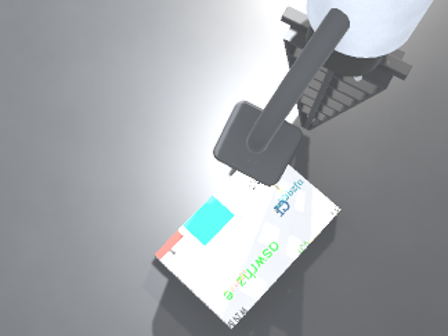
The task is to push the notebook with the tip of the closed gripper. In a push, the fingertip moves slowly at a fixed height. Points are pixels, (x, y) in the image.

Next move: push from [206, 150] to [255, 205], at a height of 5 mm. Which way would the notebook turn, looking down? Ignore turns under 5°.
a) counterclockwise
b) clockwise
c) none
b
